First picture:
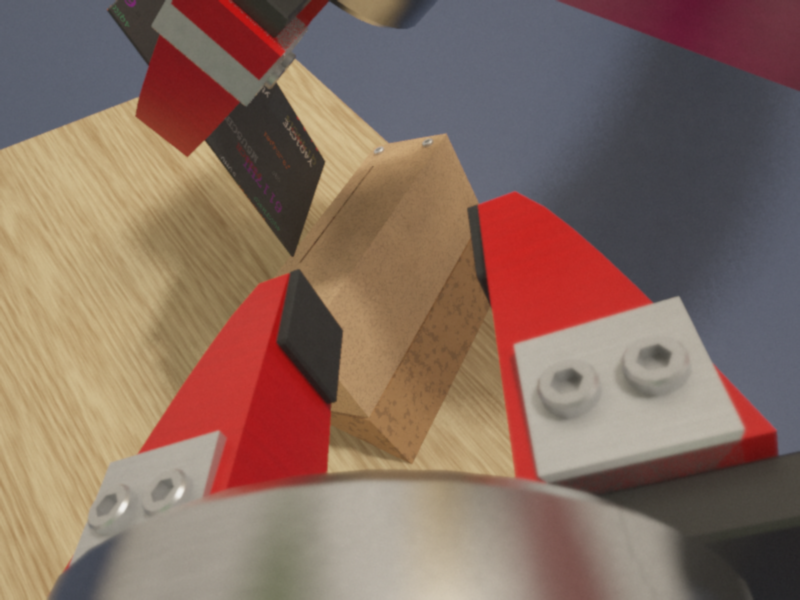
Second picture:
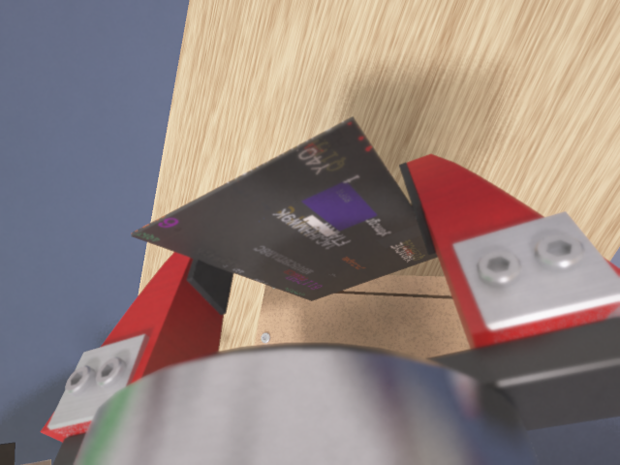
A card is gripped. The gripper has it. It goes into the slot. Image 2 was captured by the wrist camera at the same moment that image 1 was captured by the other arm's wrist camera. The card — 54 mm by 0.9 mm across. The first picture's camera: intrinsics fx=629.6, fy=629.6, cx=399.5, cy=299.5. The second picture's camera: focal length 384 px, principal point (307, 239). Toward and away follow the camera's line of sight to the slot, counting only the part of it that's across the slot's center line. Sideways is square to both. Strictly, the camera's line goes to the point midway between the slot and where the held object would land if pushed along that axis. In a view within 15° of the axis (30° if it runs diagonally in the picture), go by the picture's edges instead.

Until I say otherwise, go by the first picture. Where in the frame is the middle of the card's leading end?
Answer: (310, 205)
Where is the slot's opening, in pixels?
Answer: (338, 211)
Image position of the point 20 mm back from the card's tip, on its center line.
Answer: (280, 161)
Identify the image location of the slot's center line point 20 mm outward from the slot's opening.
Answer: (310, 166)
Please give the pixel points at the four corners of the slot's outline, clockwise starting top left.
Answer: (370, 167), (372, 167), (303, 260), (300, 260)
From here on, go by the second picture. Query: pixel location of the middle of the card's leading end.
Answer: (373, 278)
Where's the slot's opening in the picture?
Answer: (395, 294)
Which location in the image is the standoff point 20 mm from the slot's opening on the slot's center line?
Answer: (381, 281)
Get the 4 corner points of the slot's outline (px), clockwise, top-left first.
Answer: (333, 290), (468, 296), (467, 299), (332, 293)
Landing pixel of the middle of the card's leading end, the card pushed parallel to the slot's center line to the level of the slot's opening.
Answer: (379, 284)
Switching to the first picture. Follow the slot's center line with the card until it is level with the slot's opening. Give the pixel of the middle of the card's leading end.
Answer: (322, 223)
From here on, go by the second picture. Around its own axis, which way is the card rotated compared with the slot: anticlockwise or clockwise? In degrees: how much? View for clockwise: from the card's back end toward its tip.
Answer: 20° anticlockwise
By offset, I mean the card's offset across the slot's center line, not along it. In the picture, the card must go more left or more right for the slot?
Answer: More right
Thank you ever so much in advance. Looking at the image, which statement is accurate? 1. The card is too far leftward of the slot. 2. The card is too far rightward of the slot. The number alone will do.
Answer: 1
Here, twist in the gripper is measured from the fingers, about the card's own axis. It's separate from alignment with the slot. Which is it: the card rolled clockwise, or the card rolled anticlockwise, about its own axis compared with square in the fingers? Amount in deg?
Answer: 1° anticlockwise
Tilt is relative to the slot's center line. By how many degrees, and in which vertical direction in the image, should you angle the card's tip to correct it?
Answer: 3° down
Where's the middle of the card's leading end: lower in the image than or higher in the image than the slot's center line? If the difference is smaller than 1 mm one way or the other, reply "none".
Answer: higher
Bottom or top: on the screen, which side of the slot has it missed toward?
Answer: top
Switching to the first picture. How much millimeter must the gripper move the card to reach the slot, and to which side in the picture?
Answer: 7.6 mm to the right
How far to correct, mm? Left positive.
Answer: -7.6 mm
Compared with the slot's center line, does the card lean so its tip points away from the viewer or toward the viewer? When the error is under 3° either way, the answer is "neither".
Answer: away
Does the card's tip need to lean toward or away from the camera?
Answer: It needs to lean toward the camera.
